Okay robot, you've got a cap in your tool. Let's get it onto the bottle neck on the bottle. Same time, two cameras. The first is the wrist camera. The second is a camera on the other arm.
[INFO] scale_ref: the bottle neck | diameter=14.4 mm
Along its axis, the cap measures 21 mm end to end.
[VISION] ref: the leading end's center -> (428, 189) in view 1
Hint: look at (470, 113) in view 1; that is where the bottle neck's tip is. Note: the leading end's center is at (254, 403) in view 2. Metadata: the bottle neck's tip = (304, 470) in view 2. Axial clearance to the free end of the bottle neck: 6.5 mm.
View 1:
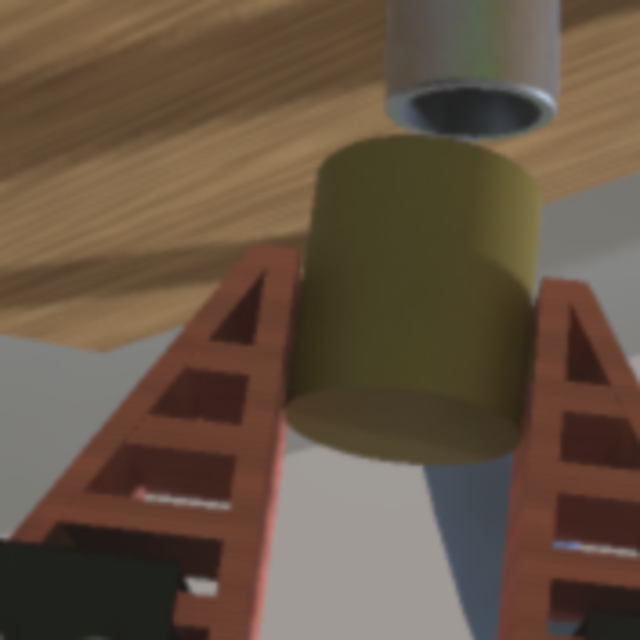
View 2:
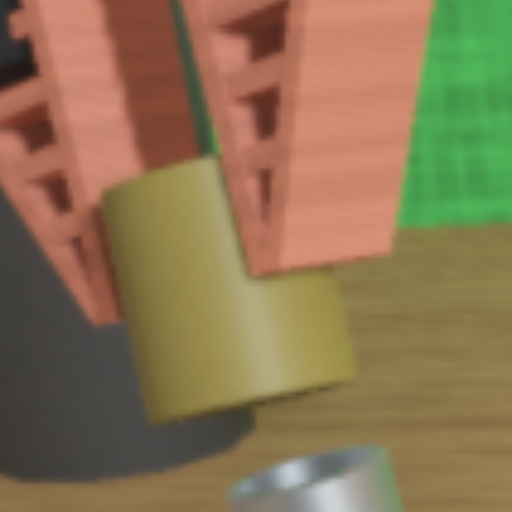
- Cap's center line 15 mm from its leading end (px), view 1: (409, 358)

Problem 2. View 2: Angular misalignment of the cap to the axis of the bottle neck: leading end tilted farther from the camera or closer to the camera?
Closer

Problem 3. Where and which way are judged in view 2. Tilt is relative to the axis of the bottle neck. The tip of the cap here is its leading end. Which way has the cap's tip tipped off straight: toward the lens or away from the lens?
Toward the lens, by 10°.
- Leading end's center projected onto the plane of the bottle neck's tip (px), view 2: (275, 474)
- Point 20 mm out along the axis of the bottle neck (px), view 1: (465, 349)
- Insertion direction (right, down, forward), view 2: [0.29, 0.96, 0.06]
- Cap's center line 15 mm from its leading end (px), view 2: (217, 237)
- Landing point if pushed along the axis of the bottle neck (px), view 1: (430, 114)

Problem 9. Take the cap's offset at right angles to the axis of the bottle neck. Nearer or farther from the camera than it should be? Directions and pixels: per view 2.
farther

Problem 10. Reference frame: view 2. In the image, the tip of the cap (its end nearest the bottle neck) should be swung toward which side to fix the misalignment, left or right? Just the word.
right

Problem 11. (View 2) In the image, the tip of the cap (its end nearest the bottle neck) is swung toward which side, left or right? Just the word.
left
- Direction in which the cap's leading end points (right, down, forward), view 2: [0.21, 0.97, -0.11]
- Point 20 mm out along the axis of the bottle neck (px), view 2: (239, 250)

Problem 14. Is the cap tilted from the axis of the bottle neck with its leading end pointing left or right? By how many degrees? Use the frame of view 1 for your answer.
4° right

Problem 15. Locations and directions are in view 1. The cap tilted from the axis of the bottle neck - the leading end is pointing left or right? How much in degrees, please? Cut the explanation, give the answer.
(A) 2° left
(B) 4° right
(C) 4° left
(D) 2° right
B
